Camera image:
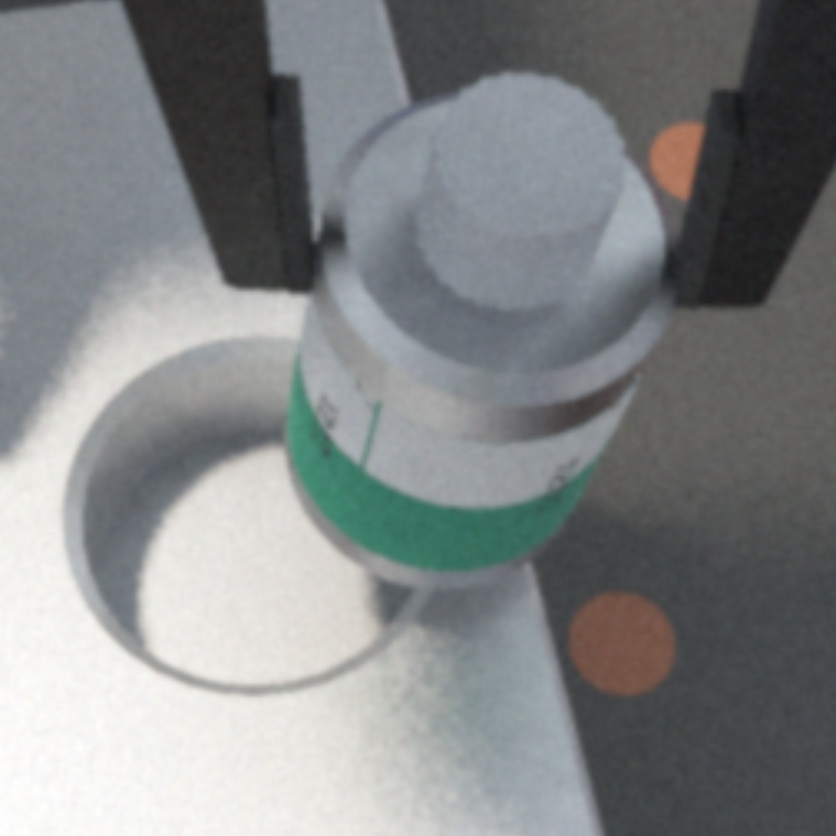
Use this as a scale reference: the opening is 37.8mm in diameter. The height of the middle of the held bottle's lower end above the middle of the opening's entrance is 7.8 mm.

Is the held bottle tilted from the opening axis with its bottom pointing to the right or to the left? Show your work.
Bottom at (432, 453)
50 mm back along its center line: (513, 206)
If it were straight, that would be at (472, 203)
The difference has a component of 40.9 px to the right
At about 11.9 px/mm, that's 40.9 / 11.9 = 3.4 mm
Its tail end leans asin(3.4 / 50) = 4° that way, so its bottom points to the left
Final answer: Left
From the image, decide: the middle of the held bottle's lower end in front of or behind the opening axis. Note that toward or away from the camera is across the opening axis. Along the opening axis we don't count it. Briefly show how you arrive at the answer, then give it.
Bottom at (432, 453), opening at (257, 507)
Gap along the axis ≈ 7.8 mm
Pushed straight in, it lands at (427, 483)
Its miss has a component of 35.0 px away from the viewer
Scale that way ≈ 8.55 px/mm
Offset = 35.0 / 8.55 = 4.1 mm
Final answer: Behind
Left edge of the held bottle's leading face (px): (302, 441)
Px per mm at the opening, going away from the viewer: 8.7
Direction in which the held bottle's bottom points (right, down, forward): [-0.13, 0.51, 0.85]
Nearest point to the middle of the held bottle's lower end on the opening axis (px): (257, 477)
